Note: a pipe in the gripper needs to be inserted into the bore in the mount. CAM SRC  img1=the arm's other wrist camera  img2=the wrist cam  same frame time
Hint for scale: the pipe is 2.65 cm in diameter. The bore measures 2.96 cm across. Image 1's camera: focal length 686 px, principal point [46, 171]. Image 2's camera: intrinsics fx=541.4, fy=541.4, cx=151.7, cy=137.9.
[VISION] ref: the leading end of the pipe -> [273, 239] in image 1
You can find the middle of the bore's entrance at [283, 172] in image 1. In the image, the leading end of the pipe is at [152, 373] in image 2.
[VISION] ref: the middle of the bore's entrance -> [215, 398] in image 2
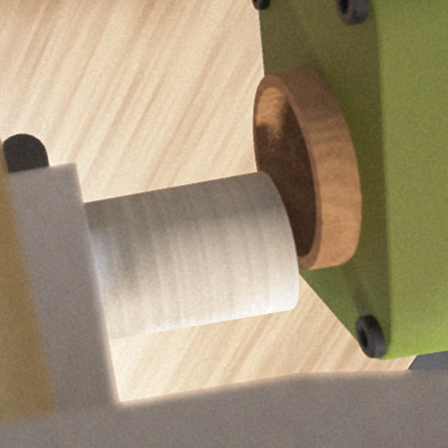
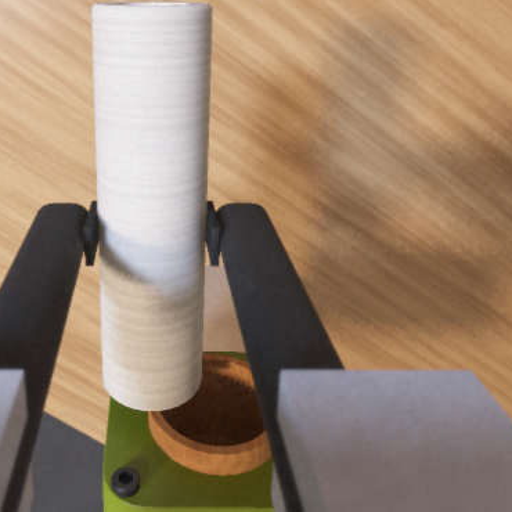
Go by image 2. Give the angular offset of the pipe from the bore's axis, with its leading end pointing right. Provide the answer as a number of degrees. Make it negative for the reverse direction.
+1
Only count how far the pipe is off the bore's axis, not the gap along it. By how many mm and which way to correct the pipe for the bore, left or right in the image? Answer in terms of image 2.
16.6 mm right
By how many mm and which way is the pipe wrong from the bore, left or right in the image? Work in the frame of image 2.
16.6 mm left
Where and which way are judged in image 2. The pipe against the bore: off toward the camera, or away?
away
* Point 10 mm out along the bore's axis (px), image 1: [225, 182]
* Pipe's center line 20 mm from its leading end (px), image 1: [169, 257]
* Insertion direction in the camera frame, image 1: [0.98, -0.17, -0.04]
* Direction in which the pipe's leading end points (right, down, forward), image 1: [0.98, -0.18, -0.05]
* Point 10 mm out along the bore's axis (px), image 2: [216, 365]
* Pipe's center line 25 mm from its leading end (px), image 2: [152, 291]
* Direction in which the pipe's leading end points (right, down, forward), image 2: [0.00, 0.96, 0.28]
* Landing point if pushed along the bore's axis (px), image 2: [152, 374]
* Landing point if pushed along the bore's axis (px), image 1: [275, 239]
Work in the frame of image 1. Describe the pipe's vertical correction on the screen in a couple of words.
Move it up
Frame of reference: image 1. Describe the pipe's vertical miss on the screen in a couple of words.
Too far down
